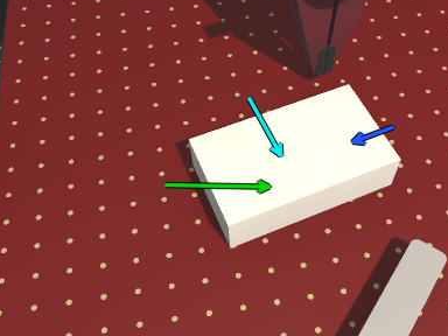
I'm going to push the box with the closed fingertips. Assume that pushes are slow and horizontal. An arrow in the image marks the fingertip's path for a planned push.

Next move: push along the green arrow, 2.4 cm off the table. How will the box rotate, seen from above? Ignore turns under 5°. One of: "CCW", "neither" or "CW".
CCW
